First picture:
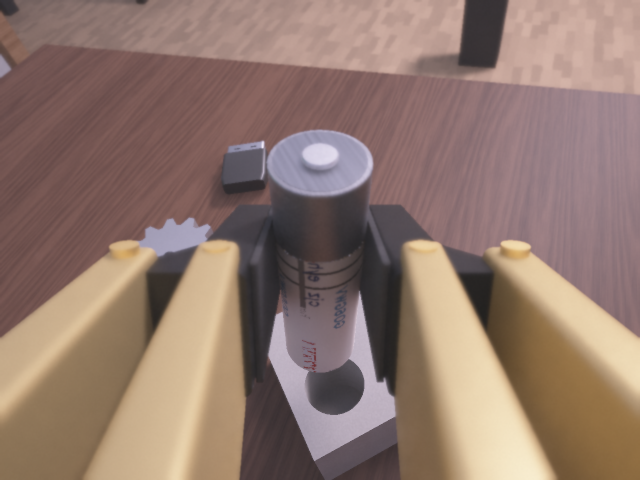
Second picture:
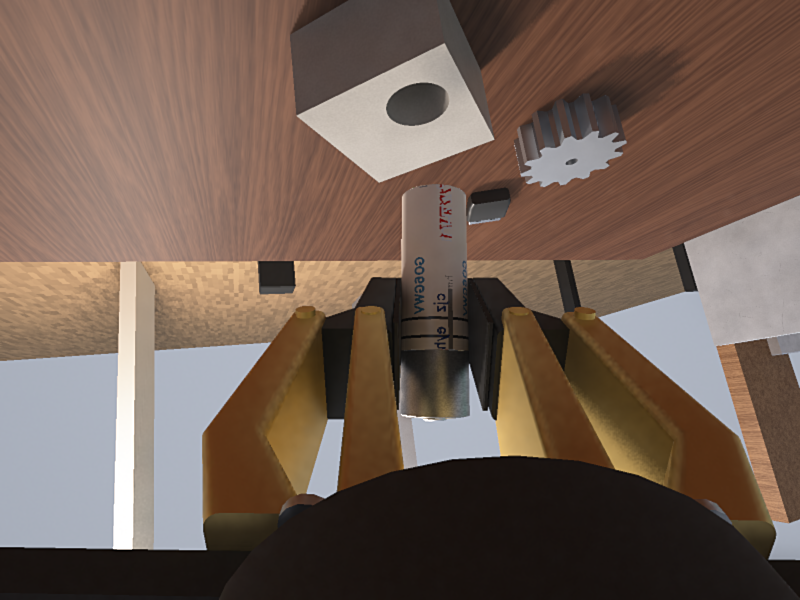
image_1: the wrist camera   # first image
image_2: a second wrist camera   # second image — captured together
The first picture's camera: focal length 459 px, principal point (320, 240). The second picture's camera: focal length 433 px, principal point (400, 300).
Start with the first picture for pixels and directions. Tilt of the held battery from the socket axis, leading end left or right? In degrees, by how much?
Left, 8 deg
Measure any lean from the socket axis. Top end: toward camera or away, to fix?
toward
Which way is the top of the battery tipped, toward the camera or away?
away
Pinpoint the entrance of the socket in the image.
(334, 384)
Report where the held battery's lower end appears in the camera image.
(320, 341)
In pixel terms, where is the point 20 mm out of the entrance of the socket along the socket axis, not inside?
(327, 361)
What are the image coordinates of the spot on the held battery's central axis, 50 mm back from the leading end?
(320, 229)
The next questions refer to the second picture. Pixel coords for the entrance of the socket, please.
(417, 105)
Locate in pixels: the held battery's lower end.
(433, 196)
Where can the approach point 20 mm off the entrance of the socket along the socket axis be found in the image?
(425, 156)
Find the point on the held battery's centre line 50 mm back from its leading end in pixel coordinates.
(434, 349)
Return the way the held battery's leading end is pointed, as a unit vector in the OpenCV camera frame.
[0.01, -0.99, 0.17]
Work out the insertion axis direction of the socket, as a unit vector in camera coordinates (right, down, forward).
[-0.13, -0.96, 0.23]
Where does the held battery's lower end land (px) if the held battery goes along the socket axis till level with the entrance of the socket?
(419, 105)
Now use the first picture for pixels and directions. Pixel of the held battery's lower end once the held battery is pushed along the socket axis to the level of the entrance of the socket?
(332, 384)
